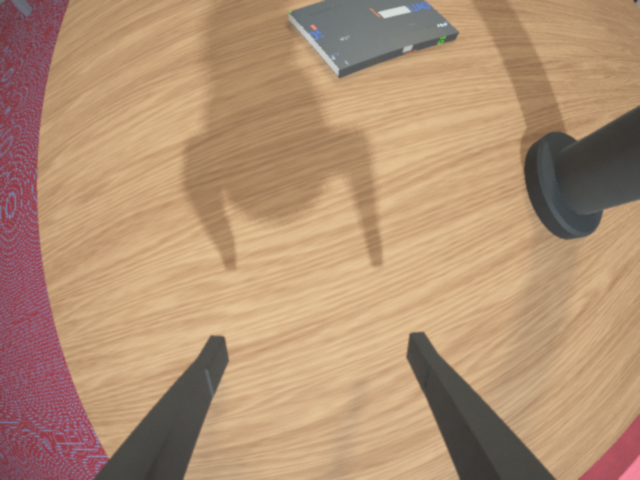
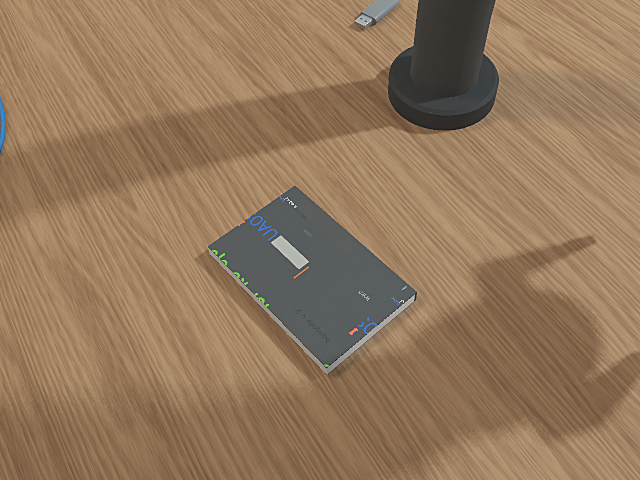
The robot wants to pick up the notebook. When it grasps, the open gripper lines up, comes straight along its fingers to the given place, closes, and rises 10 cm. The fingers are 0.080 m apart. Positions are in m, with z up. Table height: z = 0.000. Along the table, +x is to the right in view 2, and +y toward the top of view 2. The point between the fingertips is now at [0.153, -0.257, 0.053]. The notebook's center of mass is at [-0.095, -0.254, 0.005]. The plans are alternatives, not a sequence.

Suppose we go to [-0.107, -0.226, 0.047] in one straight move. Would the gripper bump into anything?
No

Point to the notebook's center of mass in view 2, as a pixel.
[309, 272]

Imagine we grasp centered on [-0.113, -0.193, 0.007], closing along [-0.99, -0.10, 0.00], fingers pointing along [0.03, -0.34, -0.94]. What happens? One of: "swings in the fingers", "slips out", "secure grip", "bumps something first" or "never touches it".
slips out
